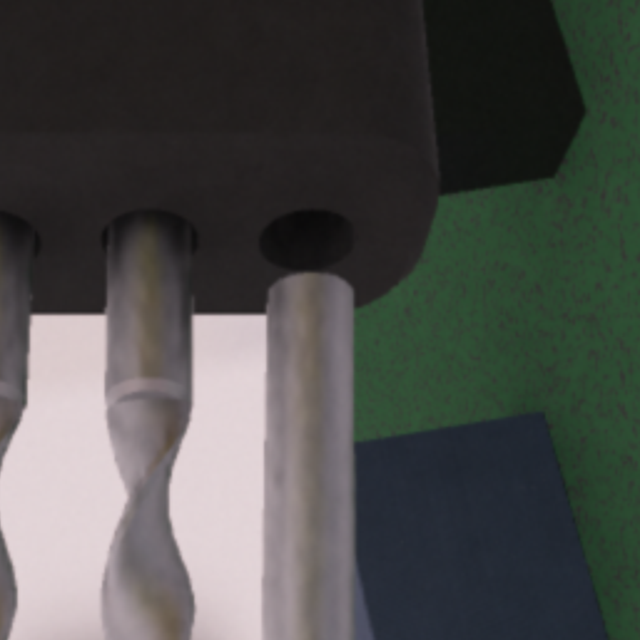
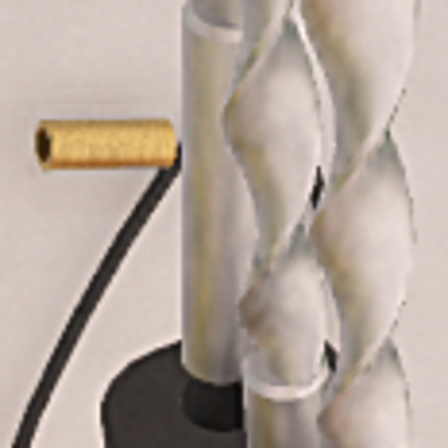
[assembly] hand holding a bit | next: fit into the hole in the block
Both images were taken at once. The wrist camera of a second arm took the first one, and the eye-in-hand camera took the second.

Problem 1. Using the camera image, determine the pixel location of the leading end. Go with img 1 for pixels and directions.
(310, 288)
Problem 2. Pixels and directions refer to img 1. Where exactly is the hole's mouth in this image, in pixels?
(307, 241)
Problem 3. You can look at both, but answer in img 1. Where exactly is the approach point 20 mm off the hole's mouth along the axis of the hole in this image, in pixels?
(319, 478)
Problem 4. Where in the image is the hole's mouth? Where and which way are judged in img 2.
(225, 398)
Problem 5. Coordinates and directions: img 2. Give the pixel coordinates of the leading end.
(220, 360)
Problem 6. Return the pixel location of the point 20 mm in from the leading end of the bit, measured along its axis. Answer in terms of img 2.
(226, 158)
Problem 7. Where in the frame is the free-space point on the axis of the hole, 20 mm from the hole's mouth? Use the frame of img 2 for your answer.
(207, 205)
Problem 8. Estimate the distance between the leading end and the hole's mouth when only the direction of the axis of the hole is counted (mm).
4.4 mm
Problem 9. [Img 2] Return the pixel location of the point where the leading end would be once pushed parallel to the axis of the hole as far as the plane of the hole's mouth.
(224, 399)
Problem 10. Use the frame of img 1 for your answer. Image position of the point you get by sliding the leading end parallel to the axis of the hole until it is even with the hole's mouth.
(307, 240)
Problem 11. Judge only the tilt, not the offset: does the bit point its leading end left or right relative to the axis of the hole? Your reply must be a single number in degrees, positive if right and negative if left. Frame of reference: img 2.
-5
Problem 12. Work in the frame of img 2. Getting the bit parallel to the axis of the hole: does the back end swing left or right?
left
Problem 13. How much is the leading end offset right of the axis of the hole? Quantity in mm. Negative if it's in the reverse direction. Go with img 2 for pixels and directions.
-0.1
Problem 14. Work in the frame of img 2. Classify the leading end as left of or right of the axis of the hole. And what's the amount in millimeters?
left, 0.1 mm
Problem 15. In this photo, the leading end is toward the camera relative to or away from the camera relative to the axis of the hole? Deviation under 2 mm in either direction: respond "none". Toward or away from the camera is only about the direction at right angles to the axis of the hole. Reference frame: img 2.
none
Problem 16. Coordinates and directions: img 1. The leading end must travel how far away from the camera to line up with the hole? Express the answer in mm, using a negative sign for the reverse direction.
0.1
